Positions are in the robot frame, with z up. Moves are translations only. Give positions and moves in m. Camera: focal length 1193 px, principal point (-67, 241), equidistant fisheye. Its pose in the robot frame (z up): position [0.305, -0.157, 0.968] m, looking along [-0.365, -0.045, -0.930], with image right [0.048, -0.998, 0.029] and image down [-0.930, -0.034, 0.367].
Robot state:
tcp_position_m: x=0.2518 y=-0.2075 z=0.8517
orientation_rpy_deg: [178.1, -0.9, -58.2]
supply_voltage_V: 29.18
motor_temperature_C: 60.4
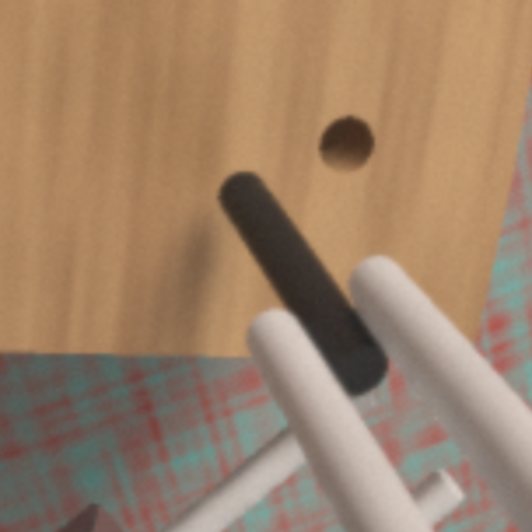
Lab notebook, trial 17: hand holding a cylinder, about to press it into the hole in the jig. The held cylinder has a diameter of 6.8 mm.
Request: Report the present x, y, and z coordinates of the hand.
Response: x=0.2518 y=-0.2075 z=0.8517
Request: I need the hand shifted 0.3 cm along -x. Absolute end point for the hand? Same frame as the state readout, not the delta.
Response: x=0.2488 y=-0.2075 z=0.8517
